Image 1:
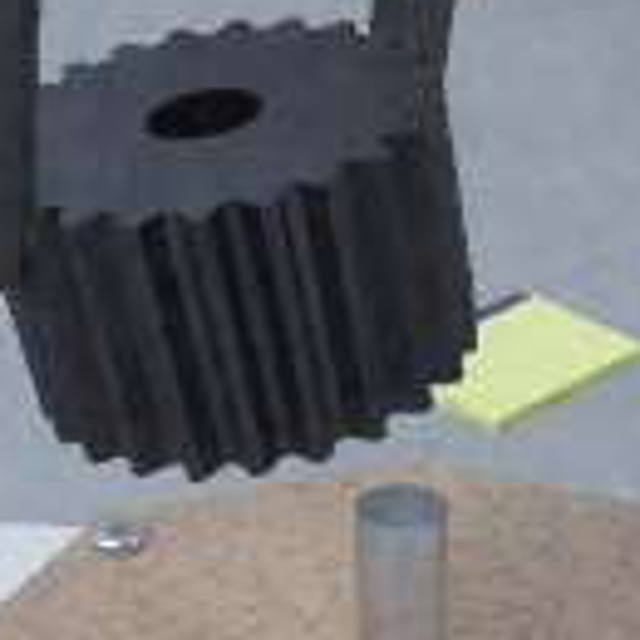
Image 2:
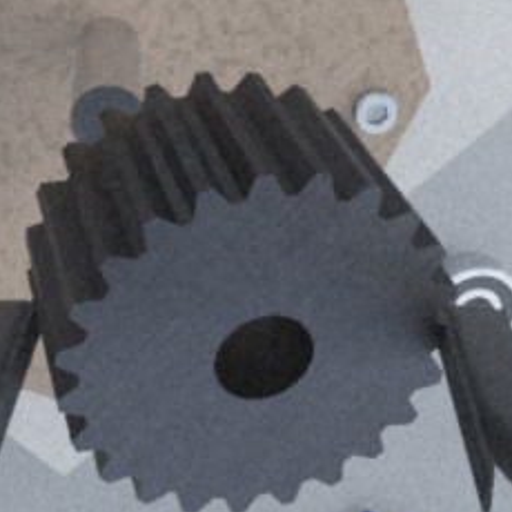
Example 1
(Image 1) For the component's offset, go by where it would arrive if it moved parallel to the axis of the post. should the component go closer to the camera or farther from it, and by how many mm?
farther from the camera, 2.1 mm
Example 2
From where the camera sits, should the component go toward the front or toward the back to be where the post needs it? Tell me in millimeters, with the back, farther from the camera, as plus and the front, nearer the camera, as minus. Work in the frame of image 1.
+2.1 mm
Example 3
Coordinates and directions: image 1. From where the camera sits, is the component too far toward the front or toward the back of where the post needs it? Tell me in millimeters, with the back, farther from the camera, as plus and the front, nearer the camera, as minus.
-2.1 mm
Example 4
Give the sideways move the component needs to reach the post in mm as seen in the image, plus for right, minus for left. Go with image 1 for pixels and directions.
+12.5 mm
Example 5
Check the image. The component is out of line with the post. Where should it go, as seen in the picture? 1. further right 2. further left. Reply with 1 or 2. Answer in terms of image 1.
1
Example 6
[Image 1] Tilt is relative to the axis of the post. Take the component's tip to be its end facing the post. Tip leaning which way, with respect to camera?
Away from the camera.
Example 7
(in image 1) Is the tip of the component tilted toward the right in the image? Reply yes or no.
yes
